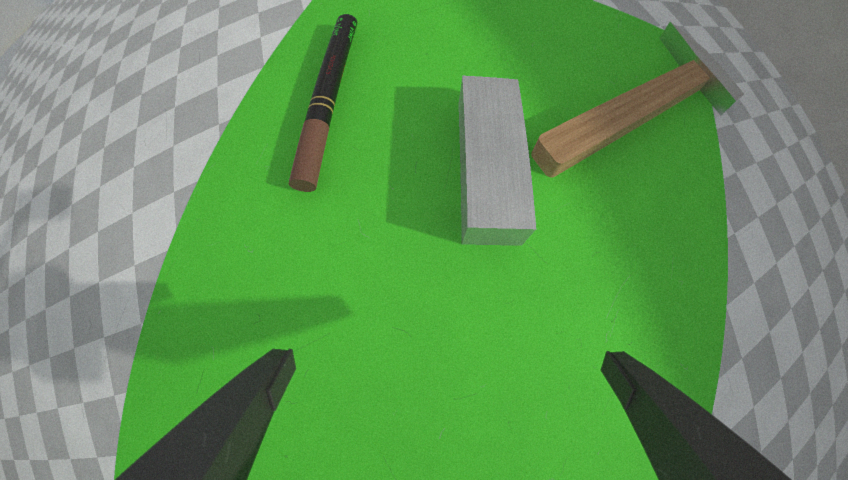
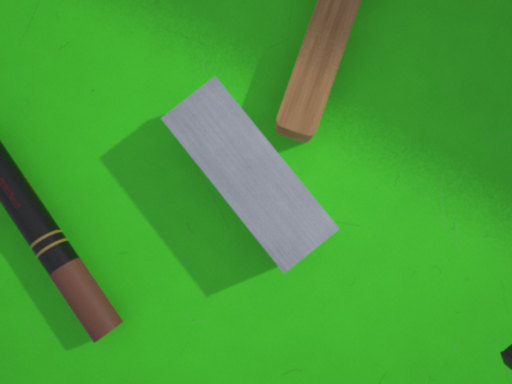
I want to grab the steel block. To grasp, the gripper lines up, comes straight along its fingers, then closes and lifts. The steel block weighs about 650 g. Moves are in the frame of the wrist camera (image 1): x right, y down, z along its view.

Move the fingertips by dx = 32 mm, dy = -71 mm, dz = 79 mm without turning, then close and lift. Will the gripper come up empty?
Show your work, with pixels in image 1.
Open fingertips: (405, 176) and (589, 184)
Their height above the table: 15 mm
Way in: clear.
The fingers overlap it by 18 mm from their tips.
Width at the pads: 32 mm
Once gripped, the pads press on it head-on.
Weight: about 650 g
Center of mass: (492, 156)
The pads can hold that.
Answer: No

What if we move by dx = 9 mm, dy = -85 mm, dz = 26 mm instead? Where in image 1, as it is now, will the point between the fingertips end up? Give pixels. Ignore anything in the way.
(471, 121)

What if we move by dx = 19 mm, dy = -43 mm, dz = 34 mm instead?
(495, 232)

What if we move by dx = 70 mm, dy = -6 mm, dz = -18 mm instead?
(680, 347)

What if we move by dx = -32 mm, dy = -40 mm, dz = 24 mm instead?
(360, 239)
